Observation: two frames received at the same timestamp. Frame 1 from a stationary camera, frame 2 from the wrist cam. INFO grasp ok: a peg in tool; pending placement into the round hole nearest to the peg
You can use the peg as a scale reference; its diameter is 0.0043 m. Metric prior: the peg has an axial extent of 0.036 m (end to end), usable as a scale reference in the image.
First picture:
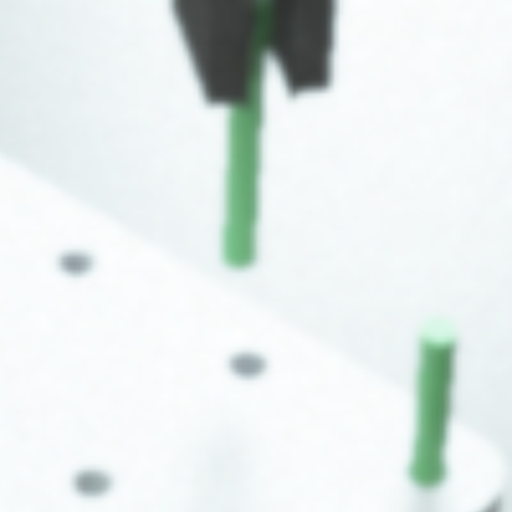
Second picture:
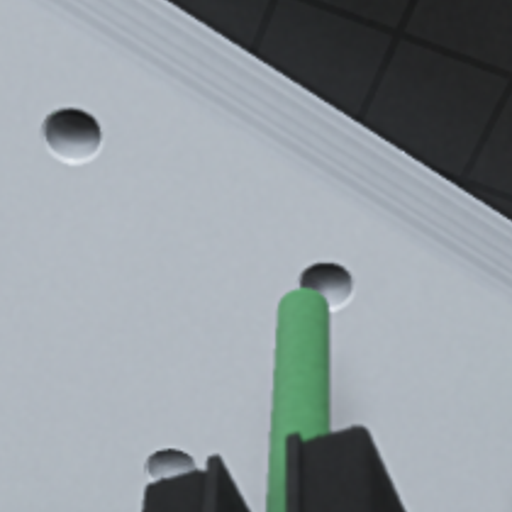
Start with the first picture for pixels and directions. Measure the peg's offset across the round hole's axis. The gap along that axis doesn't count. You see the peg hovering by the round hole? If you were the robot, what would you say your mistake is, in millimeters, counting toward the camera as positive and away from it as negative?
-5.2 mm
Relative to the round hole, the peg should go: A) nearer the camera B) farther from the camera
A
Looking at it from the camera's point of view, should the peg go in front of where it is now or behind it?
front
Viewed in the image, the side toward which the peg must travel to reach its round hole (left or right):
Right
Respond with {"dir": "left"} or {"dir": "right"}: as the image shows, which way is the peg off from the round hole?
{"dir": "left"}
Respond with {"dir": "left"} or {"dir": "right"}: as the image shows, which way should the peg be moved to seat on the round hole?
{"dir": "right"}
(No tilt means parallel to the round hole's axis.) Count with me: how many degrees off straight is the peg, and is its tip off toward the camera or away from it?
3 degrees, toward the camera.
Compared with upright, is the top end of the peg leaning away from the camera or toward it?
away
